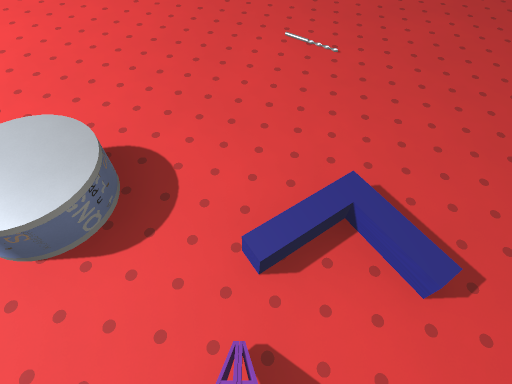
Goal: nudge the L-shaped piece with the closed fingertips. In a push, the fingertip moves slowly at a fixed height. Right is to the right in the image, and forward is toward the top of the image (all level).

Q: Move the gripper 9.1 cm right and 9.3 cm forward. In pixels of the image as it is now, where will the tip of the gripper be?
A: (380, 190)

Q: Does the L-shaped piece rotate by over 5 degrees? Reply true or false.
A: false

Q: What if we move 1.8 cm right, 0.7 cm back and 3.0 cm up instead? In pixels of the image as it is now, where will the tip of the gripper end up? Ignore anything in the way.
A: (284, 355)

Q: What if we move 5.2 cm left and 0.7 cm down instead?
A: (133, 348)
